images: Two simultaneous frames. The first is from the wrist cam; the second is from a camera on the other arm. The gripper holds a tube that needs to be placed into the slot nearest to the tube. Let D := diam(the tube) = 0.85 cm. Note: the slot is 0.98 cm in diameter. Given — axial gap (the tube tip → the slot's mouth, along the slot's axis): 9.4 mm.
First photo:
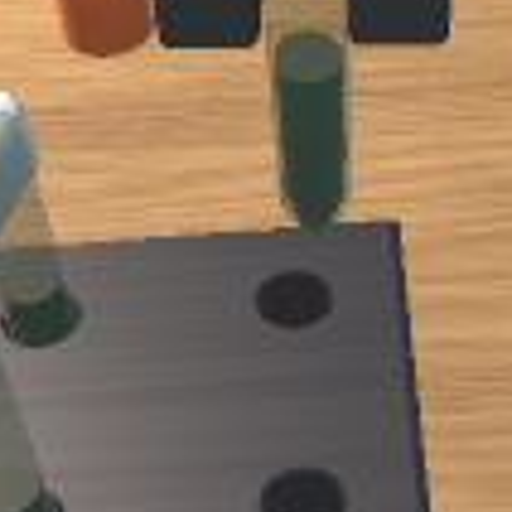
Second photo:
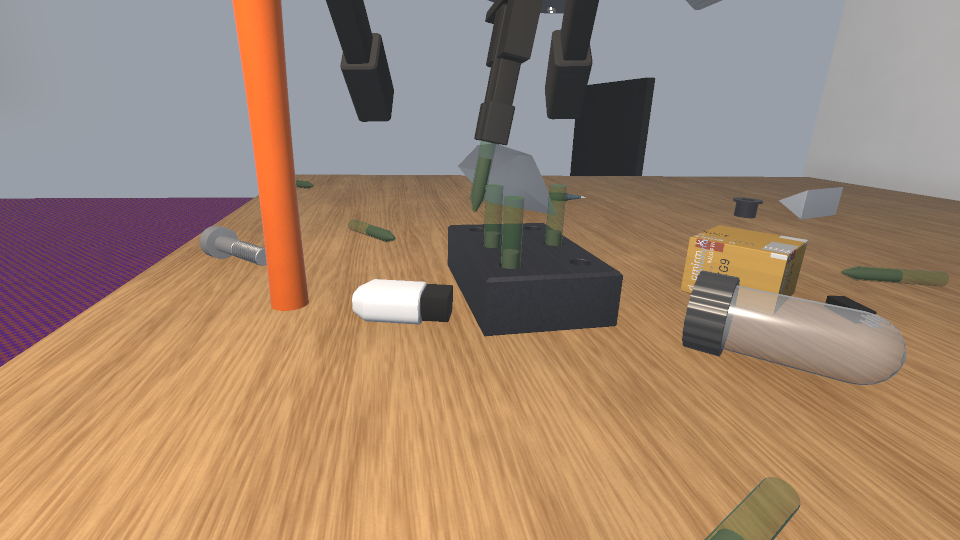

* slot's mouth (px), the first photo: (295, 298)

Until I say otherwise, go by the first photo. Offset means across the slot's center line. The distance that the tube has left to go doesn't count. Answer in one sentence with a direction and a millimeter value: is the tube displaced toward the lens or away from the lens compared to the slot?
It is displaced 1.4 mm away from the lens.

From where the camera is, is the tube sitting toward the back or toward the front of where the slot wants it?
back
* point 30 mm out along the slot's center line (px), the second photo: (479, 175)
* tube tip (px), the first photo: (317, 233)
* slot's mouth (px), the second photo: (478, 229)
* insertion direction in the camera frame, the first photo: [0.06, 0.59, 0.80]

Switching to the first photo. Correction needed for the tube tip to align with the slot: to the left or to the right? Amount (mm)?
left, 3.6 mm

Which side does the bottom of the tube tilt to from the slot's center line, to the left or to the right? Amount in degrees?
left, 1.2°
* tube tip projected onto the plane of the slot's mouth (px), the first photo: (322, 287)
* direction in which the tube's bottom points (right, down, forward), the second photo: [-0.20, 0.95, 0.25]
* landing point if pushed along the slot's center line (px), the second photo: (474, 228)
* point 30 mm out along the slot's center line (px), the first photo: (273, 106)
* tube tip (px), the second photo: (474, 212)
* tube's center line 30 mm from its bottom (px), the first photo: (308, 57)

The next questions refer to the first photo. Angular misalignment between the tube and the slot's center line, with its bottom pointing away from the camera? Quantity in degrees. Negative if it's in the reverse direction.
10.6

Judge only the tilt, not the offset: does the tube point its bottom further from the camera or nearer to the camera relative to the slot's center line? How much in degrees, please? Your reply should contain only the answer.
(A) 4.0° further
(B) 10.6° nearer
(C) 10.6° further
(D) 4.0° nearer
C
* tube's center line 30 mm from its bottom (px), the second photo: (485, 158)

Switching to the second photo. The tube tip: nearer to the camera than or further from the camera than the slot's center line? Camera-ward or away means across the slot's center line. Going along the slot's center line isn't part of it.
further

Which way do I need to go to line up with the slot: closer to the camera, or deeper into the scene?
Closer to the camera.
